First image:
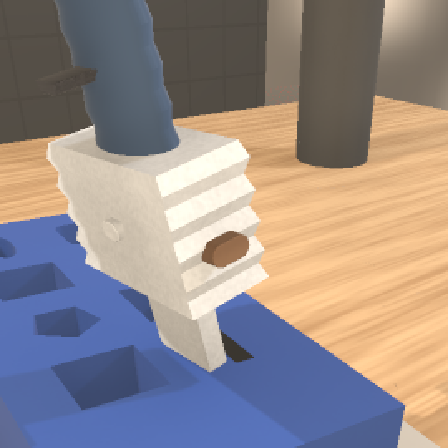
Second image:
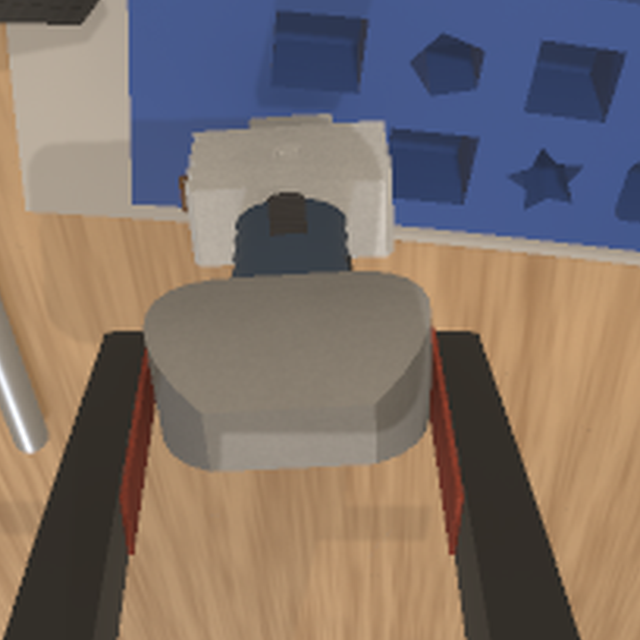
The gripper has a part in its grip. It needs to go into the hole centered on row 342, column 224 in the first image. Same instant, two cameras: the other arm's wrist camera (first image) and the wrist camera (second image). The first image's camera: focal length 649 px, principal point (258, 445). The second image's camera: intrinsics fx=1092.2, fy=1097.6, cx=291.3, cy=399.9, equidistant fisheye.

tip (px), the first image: (193, 353)
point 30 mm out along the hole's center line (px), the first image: (223, 179)
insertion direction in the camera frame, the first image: [-0.02, 0.79, 0.61]
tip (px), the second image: (291, 124)
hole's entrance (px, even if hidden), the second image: (307, 156)
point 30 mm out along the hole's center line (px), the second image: (302, 264)
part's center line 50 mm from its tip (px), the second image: (291, 270)
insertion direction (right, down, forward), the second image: [0.04, -0.77, 0.64]
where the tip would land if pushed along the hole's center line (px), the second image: (291, 118)
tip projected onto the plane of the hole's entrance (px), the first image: (194, 362)
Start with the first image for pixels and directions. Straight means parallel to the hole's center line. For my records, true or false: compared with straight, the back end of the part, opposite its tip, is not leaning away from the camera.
True
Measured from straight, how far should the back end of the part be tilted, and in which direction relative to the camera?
4°, away from the camera
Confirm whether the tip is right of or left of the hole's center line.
left
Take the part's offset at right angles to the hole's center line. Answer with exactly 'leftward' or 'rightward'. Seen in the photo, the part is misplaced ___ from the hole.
leftward
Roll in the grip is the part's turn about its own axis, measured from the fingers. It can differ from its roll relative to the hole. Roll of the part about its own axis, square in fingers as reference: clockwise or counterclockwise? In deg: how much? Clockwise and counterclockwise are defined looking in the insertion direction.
counterclockwise, 4°
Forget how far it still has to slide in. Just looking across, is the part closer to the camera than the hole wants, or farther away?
closer
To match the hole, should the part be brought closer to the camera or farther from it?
Farther
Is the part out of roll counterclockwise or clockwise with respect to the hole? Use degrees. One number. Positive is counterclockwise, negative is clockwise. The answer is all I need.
8
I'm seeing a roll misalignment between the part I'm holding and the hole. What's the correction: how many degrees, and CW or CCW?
8° CW
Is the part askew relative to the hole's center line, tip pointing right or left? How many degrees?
right, 11°
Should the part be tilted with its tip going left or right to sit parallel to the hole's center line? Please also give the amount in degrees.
left, 11°
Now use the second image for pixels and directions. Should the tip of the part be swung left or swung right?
It should be swung right.
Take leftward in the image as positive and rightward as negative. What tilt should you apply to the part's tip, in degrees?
-2°
